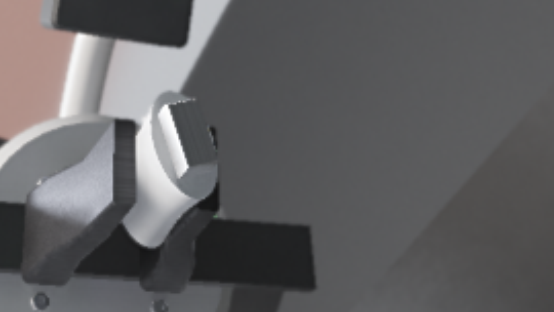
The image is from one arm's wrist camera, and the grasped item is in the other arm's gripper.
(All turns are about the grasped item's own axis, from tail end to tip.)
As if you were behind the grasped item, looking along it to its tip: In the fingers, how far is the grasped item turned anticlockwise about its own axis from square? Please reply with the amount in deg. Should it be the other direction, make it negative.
-17
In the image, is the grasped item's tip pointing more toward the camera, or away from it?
toward
